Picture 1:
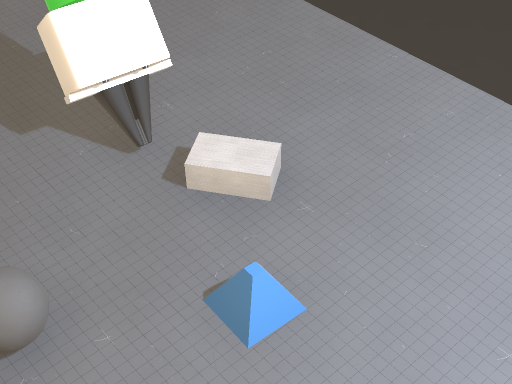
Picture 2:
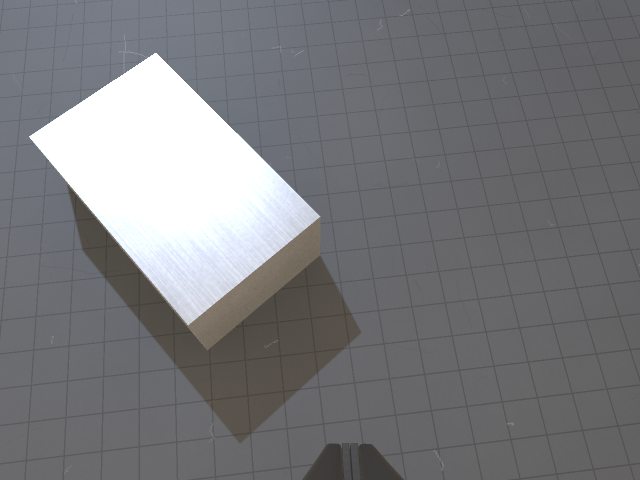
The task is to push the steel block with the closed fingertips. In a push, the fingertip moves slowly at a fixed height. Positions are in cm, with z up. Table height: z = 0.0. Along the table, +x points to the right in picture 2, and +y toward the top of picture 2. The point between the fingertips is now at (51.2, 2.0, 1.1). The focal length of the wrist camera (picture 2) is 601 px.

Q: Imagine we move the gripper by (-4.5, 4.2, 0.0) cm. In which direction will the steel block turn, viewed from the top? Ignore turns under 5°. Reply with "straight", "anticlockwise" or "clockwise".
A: clockwise
